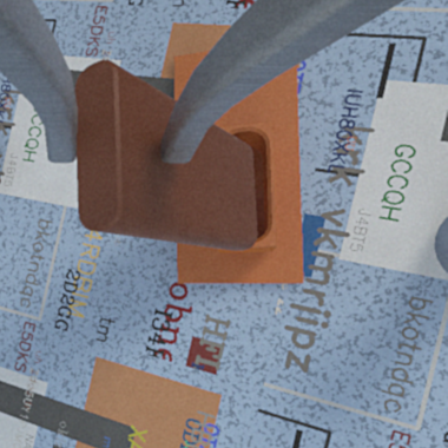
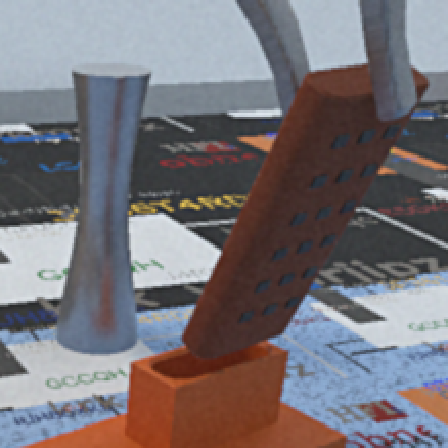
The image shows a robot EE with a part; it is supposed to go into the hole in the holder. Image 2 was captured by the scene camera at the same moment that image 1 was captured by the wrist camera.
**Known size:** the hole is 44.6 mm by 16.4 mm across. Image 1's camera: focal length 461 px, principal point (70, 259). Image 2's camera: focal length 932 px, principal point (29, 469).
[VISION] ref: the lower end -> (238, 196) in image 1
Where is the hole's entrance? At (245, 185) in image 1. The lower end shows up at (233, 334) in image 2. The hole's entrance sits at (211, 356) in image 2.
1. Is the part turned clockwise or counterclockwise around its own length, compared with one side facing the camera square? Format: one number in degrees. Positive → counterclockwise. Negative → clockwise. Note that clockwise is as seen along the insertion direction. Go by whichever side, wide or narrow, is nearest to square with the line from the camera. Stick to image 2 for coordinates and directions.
-31
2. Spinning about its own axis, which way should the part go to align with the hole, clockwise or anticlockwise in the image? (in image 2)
It should go clockwise.
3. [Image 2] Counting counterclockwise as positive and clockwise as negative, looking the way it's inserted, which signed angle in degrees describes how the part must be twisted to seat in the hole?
-2°
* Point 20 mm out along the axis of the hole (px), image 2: (218, 298)
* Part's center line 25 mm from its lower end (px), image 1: (210, 186)
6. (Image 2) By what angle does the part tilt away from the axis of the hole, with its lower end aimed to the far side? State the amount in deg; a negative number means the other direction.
15
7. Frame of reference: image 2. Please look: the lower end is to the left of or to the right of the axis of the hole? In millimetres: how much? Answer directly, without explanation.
6.3 mm right
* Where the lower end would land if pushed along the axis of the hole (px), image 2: (230, 355)
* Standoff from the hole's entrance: 7.3 mm
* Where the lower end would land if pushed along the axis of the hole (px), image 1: (237, 200)
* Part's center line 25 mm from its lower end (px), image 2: (265, 274)
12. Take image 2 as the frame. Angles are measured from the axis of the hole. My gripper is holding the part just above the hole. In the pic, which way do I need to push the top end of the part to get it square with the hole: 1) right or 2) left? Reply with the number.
2
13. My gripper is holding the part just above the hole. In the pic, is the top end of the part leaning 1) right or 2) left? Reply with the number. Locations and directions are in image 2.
1
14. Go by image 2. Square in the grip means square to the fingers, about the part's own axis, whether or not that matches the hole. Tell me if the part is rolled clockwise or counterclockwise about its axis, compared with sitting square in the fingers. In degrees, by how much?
2 degrees counterclockwise
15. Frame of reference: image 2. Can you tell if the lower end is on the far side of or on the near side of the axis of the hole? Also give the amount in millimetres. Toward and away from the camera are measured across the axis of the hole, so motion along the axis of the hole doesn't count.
2.3 mm to the far side
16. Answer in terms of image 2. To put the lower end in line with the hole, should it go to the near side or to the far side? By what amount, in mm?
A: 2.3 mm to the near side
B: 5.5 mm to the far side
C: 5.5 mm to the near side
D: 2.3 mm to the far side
A
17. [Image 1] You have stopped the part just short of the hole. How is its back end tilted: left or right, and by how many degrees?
Left, 22°
